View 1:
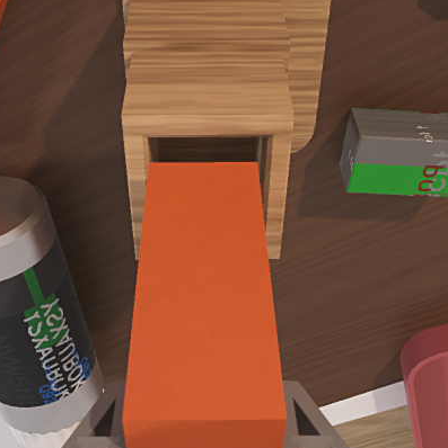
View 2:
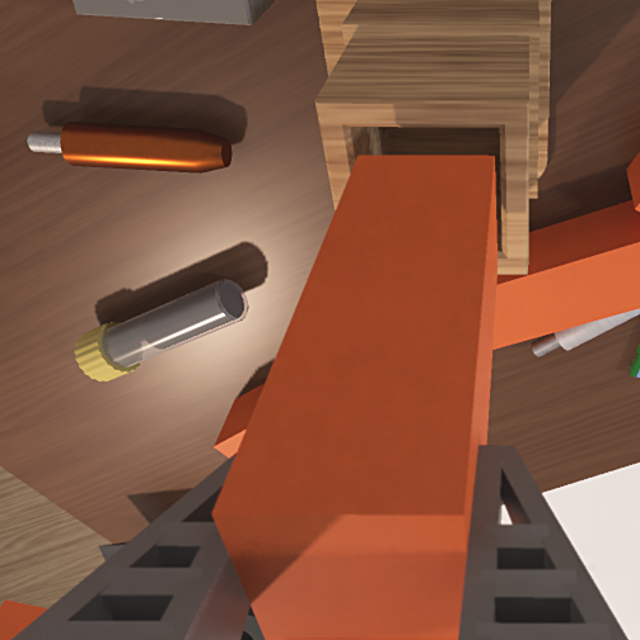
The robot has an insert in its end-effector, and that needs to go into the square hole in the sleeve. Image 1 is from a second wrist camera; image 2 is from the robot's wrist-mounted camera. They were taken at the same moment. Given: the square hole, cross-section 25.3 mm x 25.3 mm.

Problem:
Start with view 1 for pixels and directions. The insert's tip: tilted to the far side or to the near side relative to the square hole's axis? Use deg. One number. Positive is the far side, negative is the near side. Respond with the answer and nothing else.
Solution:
0
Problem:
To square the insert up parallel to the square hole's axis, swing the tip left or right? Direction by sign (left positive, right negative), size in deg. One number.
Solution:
0
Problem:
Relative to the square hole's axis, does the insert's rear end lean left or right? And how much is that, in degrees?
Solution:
0 degrees
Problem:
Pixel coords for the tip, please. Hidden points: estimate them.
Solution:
[203, 210]
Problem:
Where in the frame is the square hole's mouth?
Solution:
[207, 194]
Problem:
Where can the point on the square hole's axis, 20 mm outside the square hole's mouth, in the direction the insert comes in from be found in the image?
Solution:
[208, 247]
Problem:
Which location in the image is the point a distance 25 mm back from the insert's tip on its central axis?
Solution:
[203, 282]
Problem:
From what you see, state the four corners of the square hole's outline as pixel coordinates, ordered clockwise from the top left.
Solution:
[147, 139], [268, 139], [260, 242], [154, 243]
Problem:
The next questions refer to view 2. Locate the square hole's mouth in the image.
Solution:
[430, 195]
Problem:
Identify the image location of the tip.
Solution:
[431, 214]
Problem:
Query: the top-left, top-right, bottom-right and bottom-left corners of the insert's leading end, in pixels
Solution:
[358, 155], [494, 155], [497, 266], [375, 266]
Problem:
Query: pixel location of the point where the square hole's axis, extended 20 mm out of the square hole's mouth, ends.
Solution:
[416, 258]
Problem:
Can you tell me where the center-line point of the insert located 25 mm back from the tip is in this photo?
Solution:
[413, 303]
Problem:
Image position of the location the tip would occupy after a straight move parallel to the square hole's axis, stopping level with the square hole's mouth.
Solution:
[435, 195]
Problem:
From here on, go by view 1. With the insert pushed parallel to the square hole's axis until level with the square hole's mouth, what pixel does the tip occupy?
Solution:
[203, 194]
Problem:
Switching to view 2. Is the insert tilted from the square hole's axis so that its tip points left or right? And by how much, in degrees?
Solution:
0 degrees
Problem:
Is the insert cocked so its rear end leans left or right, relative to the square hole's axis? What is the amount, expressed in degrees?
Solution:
0 degrees
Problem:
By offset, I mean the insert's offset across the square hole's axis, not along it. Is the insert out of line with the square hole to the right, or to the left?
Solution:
right
